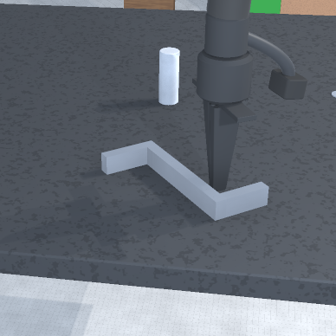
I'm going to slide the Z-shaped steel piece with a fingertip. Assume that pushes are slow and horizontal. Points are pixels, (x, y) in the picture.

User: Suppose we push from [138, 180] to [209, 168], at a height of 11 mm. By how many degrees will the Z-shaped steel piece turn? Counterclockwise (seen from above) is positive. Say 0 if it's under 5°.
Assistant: -26
